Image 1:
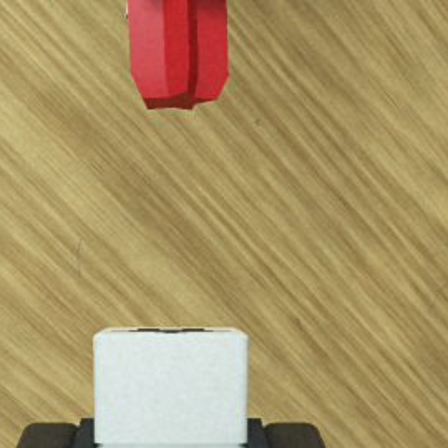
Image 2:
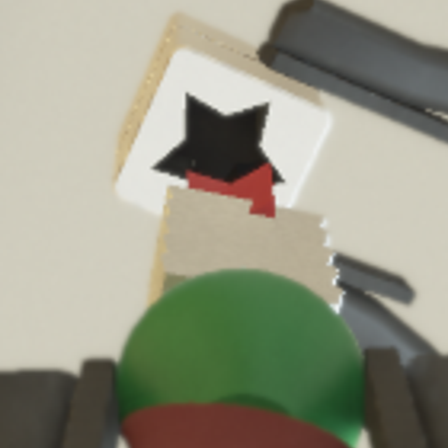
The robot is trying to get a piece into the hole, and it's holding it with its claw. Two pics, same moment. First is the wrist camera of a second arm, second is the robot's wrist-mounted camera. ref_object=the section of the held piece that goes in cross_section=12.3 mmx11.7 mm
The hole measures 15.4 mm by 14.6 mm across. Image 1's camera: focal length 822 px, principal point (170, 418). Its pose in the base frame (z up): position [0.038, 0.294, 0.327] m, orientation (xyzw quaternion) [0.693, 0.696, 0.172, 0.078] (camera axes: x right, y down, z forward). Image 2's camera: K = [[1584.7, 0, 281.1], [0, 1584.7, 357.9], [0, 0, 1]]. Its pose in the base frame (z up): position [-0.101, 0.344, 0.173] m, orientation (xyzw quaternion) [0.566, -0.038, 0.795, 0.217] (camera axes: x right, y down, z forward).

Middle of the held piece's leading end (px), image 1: (177, 102)
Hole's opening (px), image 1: (170, 330)
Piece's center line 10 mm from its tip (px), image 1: (174, 17)
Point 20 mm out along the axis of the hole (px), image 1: (170, 170)
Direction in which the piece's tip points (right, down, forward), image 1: [0.04, 0.99, 0.13]
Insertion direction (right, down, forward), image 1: [0.00, 0.99, 0.15]
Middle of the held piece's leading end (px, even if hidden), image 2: (234, 213)
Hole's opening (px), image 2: (221, 154)
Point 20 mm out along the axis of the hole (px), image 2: (228, 199)
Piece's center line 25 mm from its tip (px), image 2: (238, 301)
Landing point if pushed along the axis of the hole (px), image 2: (223, 147)
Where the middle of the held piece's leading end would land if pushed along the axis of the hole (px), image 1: (176, 330)

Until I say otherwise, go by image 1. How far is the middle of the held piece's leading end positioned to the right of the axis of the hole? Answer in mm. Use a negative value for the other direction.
0.8

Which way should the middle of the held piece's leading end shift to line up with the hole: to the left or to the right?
Left

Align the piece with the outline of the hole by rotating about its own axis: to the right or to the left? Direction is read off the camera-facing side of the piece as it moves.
Left

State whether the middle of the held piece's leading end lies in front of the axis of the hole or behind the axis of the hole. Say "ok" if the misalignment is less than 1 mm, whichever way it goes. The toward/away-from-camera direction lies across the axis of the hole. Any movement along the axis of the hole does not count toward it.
ok

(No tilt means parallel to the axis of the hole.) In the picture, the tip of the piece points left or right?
right

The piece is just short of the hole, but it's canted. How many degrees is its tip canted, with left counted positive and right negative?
-2°

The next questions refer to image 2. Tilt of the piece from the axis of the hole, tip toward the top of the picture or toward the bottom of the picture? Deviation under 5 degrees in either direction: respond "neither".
neither
